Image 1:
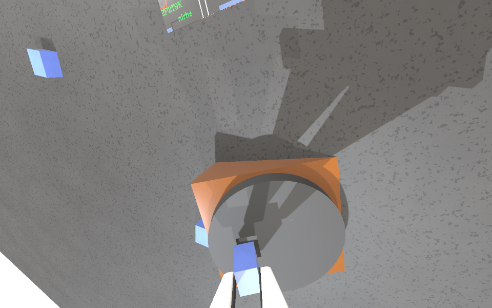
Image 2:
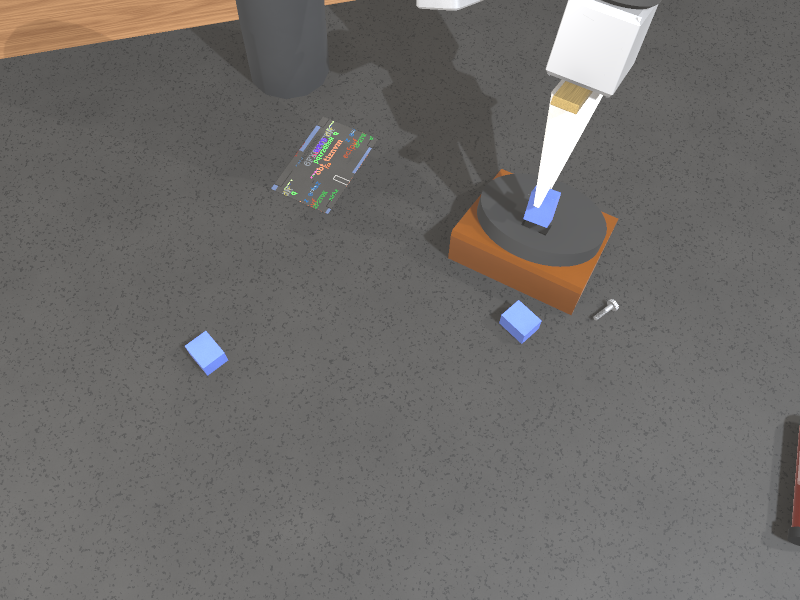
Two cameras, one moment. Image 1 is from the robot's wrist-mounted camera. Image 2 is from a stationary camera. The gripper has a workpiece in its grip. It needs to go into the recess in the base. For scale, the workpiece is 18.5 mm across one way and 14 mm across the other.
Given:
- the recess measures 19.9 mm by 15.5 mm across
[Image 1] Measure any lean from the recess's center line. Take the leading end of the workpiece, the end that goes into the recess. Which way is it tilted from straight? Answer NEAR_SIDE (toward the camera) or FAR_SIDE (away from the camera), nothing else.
FAR_SIDE
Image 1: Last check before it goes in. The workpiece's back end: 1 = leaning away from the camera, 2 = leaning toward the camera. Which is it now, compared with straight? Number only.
2
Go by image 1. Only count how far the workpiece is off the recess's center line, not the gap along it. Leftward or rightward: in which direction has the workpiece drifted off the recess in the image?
Leftward
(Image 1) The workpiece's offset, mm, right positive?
-1.7 mm
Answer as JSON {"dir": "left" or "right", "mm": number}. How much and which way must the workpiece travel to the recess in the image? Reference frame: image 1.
{"dir": "right", "mm": 1.7}
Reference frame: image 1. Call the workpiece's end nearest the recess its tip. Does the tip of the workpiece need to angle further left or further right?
Further right
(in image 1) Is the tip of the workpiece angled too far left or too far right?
Too far left
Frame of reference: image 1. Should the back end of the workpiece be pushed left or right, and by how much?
Left, 3°
